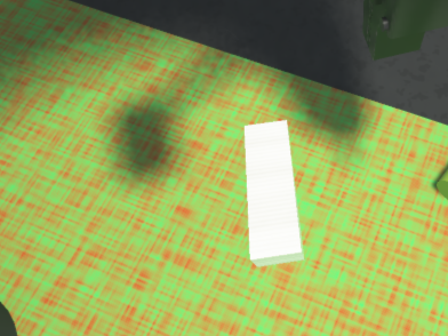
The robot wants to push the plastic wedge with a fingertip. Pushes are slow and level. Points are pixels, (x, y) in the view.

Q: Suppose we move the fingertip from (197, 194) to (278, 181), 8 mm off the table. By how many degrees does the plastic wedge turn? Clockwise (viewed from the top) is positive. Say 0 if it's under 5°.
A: 38
